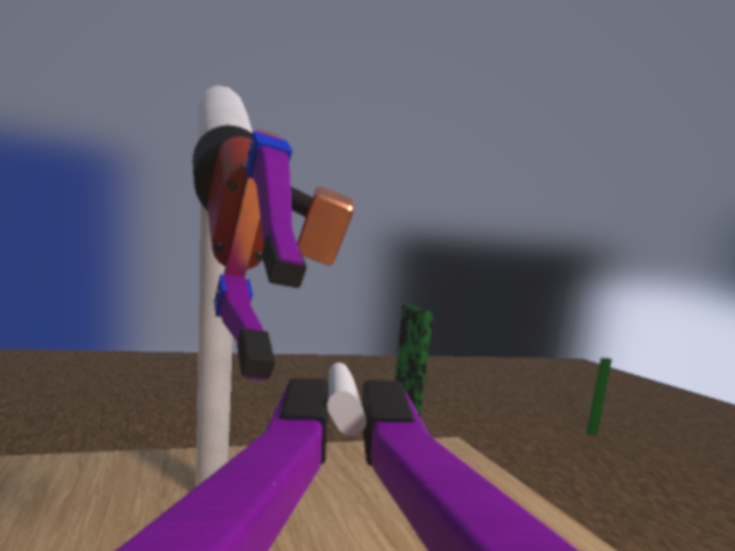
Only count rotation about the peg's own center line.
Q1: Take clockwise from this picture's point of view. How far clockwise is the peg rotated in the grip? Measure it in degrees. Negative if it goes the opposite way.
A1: -31

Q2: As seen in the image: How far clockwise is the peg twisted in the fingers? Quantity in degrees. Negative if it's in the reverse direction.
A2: -31

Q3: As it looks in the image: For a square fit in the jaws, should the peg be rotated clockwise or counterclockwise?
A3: clockwise
